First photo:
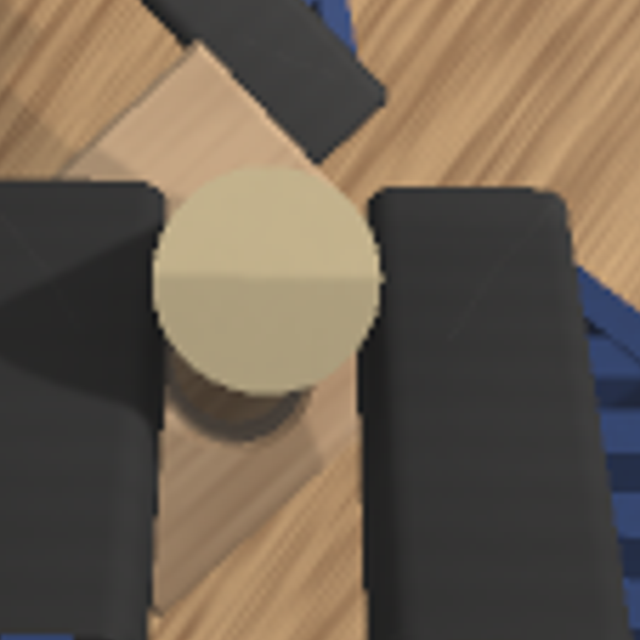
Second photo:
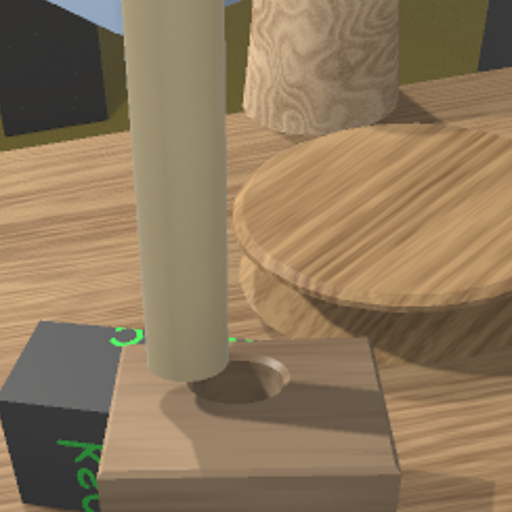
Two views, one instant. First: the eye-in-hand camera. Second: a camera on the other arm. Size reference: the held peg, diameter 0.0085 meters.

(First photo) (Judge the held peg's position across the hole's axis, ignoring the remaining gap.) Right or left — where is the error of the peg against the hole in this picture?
Right
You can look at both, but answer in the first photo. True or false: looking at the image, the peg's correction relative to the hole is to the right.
False
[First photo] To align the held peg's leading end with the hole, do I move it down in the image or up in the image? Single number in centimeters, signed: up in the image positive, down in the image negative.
-0.58
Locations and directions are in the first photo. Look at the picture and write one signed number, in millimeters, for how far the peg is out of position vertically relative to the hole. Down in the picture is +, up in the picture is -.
-5.8 mm
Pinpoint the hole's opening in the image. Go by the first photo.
(232, 371)
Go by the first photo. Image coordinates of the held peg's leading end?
(258, 286)
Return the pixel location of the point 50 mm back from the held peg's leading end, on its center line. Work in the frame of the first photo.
(262, 283)
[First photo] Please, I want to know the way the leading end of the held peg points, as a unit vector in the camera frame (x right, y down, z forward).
[0.06, -0.02, 1.00]
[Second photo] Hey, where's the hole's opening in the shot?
(237, 377)
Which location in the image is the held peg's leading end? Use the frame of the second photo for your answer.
(187, 361)
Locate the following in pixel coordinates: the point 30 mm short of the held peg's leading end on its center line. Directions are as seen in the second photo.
(174, 39)
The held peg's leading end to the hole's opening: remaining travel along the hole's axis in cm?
0.37 cm
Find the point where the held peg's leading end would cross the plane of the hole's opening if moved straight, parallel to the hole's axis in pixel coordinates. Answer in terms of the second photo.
(189, 392)
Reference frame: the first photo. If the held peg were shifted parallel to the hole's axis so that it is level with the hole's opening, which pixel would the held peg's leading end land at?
(258, 286)
